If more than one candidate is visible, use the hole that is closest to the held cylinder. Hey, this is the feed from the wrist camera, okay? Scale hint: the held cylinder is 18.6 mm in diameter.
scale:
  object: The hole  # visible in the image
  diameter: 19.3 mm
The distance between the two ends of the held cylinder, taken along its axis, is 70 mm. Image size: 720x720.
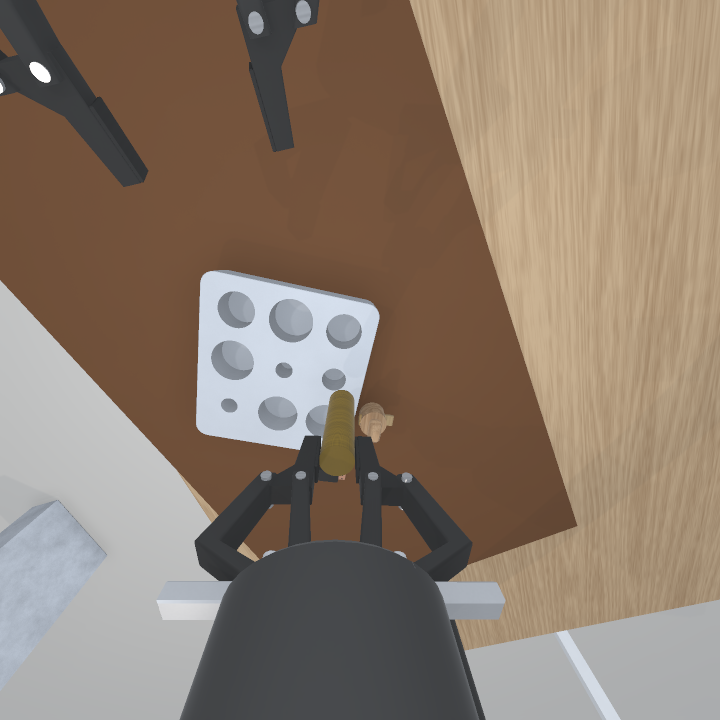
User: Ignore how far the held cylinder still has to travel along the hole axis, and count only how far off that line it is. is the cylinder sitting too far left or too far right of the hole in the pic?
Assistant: too far right

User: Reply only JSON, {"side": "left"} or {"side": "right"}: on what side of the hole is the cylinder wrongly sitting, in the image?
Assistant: {"side": "right"}

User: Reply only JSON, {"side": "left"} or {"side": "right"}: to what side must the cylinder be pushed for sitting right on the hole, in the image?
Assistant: {"side": "left"}

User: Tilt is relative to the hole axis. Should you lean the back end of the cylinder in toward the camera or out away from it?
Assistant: away

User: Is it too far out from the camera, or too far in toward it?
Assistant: Too far out from the camera, 8 mm.

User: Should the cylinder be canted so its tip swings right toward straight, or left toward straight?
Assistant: Left

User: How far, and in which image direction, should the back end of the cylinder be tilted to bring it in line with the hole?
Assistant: 2° to the right

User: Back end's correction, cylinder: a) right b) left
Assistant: a
